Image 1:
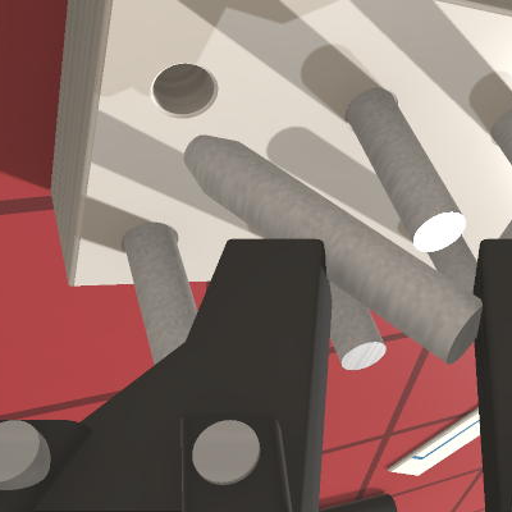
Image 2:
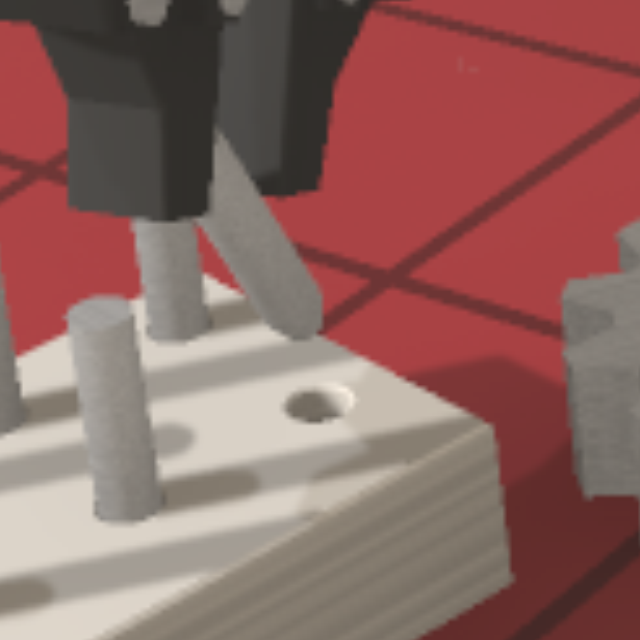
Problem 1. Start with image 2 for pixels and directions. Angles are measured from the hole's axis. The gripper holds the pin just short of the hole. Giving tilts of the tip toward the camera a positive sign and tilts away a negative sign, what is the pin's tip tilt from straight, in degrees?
-25°
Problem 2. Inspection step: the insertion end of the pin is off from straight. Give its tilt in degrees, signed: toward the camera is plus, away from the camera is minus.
-25°
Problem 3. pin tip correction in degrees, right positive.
-15
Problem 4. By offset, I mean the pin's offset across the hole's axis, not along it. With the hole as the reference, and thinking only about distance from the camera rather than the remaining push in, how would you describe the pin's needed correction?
Closer to the camera
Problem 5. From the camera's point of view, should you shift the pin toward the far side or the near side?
The near side
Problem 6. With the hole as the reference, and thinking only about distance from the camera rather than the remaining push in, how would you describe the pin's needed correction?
Closer to the camera
